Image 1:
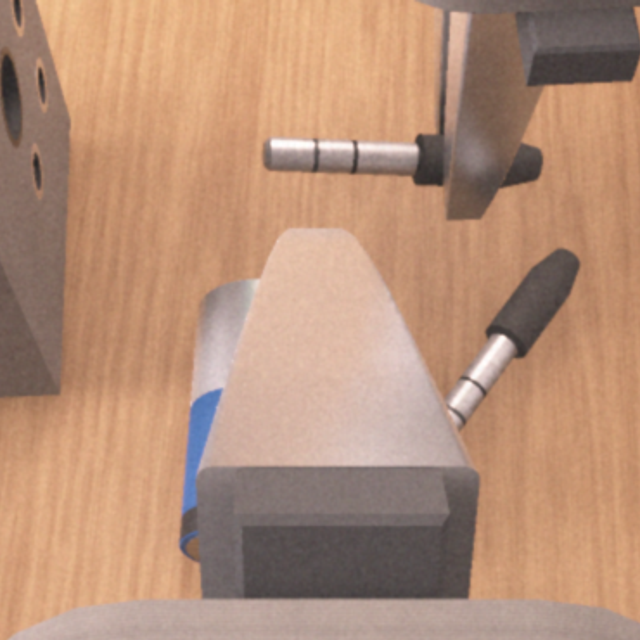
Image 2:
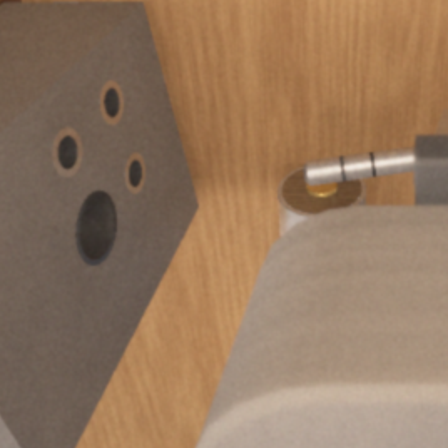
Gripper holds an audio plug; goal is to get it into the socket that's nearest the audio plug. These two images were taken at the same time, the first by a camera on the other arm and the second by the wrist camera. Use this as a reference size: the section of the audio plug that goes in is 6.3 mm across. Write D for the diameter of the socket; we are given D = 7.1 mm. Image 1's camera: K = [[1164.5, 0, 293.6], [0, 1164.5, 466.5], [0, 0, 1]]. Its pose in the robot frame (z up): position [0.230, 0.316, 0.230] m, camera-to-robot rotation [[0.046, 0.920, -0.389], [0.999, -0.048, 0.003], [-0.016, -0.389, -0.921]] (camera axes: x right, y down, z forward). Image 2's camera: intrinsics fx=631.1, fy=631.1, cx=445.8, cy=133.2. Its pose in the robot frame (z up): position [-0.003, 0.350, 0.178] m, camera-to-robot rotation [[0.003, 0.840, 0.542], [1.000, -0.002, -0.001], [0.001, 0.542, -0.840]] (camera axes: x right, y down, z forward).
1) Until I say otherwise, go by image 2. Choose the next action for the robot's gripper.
Tilt the audio plug's tail end 8° toward the bottom of the picture and 7° toward the viewer, pivoting on its leading end. Move the audio plug 1.4 mm away from the viewer. Then push it straight in.

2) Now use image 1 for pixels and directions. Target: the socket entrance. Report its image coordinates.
(37, 171)

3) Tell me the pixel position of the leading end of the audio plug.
(264, 153)

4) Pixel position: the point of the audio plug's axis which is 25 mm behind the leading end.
(392, 158)

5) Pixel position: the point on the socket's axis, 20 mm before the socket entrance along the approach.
(143, 166)

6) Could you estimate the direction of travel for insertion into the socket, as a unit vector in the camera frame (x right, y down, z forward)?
[-1.00, 0.05, 0.00]

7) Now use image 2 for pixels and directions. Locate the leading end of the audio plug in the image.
(304, 173)

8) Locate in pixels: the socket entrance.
(135, 173)

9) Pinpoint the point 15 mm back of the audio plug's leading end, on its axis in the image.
(365, 165)

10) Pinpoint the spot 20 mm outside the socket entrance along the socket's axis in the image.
(214, 173)

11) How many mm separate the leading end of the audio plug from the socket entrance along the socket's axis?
42.9 mm

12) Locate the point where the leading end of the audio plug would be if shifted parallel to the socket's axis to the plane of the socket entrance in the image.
(132, 173)

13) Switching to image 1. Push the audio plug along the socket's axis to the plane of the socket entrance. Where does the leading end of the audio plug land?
(35, 164)

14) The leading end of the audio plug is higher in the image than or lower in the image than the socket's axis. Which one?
Higher

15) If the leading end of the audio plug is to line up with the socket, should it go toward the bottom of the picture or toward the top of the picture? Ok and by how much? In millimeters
1.3 mm down

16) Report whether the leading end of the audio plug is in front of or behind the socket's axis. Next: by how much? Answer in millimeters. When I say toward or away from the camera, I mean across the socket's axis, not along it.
0.5 mm in front
